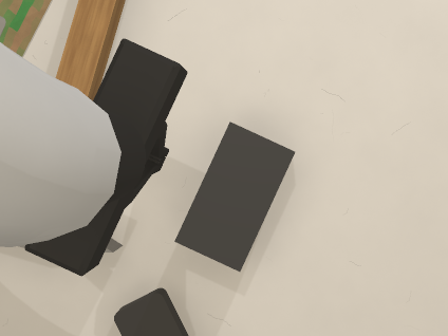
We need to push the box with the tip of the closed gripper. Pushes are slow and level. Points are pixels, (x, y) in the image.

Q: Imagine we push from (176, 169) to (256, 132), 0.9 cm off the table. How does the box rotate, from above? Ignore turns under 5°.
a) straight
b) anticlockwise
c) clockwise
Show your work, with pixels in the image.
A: In the image, it goes mostly right.
The center of mass is at (236, 193).
The push's line passes above the center of mass.
Pushing right, above the center of mass, turns it clockwise.
Answer: c
